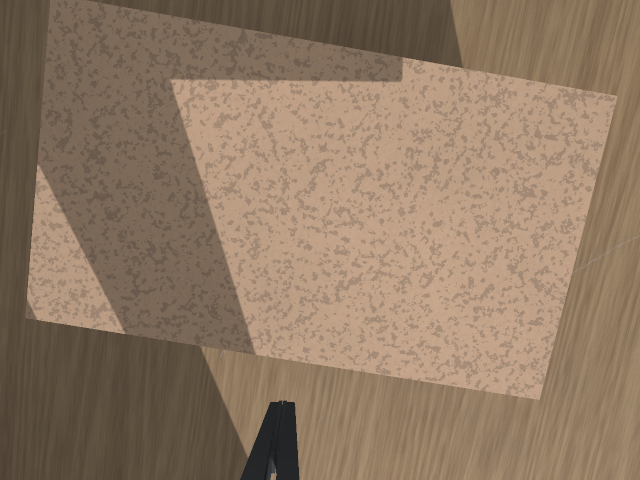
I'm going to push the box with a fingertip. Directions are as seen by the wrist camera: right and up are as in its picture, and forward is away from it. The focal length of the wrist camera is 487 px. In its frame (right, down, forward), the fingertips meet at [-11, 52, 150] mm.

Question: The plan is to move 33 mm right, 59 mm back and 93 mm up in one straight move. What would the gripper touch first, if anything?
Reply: The box

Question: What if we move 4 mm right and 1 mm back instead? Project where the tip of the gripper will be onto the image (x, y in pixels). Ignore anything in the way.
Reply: [295, 410]
